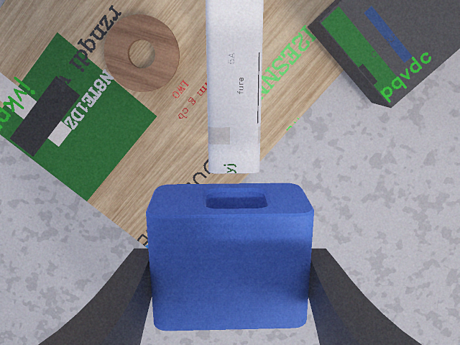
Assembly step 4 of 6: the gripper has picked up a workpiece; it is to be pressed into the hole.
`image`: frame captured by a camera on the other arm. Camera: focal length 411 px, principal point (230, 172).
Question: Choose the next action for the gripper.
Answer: It's lined up and straight, so push it straight in.
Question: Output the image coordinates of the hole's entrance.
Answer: (236, 197)
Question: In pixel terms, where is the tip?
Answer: (233, 167)
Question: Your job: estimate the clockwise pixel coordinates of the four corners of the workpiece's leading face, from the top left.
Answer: (209, 162), (256, 161), (260, 173), (208, 173)
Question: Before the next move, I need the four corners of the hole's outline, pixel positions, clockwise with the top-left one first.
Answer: (206, 189), (263, 188), (269, 206), (205, 207)
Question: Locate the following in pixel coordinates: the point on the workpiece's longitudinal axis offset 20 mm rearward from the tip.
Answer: (233, 97)
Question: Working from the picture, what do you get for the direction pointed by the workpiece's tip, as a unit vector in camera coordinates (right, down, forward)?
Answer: [0.00, 0.95, 0.31]
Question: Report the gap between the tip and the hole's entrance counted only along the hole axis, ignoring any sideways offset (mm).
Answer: 9 mm
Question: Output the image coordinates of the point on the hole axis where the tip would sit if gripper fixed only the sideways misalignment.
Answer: (236, 168)
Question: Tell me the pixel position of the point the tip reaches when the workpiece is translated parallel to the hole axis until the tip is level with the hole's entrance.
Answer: (233, 196)
